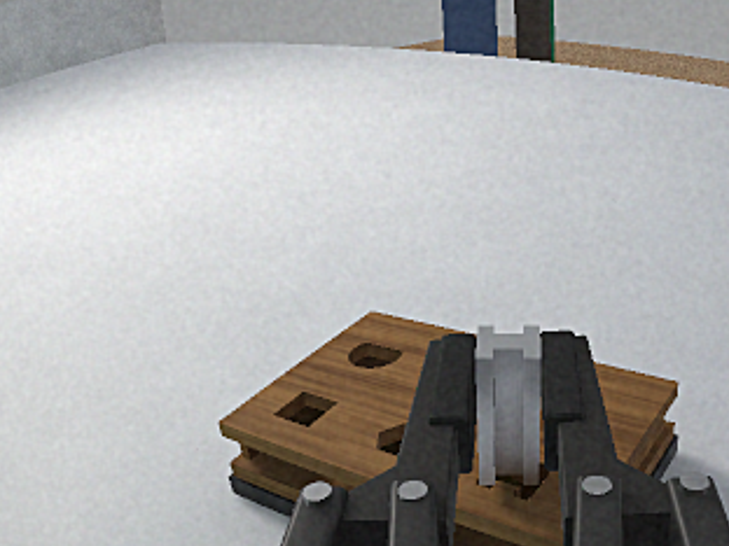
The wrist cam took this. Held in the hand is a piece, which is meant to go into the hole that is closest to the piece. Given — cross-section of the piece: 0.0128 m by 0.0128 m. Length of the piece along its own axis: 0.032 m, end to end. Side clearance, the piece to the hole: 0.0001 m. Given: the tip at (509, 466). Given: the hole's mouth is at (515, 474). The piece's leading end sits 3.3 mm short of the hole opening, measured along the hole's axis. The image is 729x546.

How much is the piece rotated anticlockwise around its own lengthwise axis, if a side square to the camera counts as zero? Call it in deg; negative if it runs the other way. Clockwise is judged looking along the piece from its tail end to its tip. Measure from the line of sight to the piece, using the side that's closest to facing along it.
-1

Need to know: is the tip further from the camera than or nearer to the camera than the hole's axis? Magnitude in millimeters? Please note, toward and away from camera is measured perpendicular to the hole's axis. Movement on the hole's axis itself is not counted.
Nearer, 1.0 mm

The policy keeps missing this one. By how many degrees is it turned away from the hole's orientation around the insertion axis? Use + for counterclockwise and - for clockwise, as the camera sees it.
28°

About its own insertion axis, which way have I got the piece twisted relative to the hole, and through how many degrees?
Counterclockwise, through 28 degrees.

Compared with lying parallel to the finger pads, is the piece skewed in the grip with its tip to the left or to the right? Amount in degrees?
Left, 2°

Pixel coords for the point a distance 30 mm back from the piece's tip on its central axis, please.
(508, 351)

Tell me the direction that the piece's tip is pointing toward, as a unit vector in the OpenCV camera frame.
[-0.01, 0.83, 0.56]

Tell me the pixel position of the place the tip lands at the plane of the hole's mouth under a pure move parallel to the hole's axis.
(509, 477)

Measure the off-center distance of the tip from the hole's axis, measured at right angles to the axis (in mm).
1.7 mm
